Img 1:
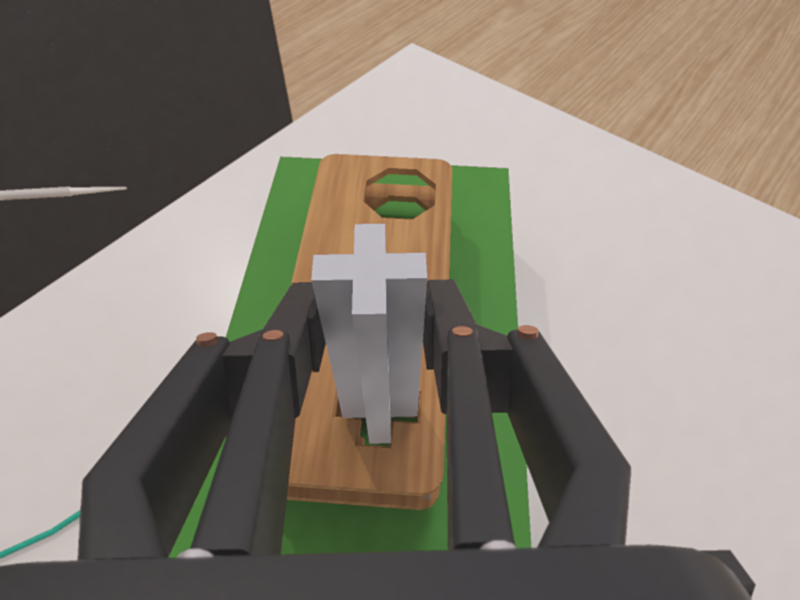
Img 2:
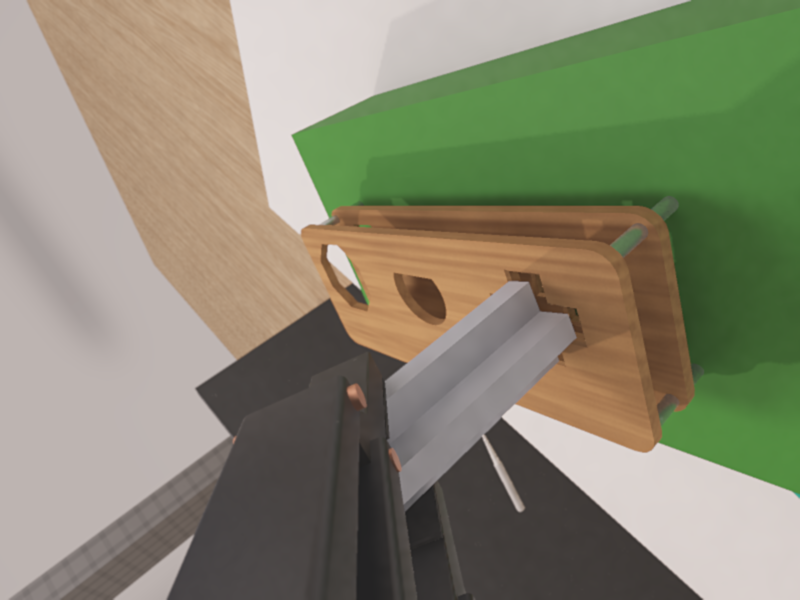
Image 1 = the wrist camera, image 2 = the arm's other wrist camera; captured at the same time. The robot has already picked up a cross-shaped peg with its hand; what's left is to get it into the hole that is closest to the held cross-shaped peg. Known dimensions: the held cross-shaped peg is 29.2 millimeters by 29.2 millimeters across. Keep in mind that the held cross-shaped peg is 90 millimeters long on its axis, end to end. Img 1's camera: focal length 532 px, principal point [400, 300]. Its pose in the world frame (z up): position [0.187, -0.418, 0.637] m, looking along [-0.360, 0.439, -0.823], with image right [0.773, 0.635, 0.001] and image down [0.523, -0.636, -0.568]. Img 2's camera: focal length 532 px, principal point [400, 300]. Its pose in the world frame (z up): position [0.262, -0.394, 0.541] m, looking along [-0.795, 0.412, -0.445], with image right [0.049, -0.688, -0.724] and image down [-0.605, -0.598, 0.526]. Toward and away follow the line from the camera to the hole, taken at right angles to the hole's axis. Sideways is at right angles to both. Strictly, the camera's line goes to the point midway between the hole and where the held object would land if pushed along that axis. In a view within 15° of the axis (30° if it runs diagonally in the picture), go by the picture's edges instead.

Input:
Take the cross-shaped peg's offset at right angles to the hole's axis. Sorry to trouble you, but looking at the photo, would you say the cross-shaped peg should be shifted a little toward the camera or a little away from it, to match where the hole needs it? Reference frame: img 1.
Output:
away
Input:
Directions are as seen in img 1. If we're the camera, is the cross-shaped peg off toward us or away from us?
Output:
toward us
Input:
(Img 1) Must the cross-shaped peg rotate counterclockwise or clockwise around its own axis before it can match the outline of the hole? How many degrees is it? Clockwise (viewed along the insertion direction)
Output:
Clockwise, 6°
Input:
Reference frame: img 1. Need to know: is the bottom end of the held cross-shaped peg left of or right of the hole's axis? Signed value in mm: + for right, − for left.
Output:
0.9
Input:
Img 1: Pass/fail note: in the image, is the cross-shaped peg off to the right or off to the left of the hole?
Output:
Off to the right
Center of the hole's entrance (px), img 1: [377, 404]
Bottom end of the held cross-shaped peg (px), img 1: [380, 407]
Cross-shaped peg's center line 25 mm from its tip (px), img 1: [377, 379]
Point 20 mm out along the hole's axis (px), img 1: [375, 382]
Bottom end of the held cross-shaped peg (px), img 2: [534, 321]
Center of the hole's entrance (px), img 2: [535, 318]
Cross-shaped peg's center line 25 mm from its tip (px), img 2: [482, 367]
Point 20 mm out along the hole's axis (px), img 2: [495, 354]
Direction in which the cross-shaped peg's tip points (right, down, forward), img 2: [0.72, -0.53, 0.45]
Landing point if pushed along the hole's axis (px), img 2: [540, 316]
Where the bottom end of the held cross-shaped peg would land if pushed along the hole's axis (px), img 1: [380, 410]
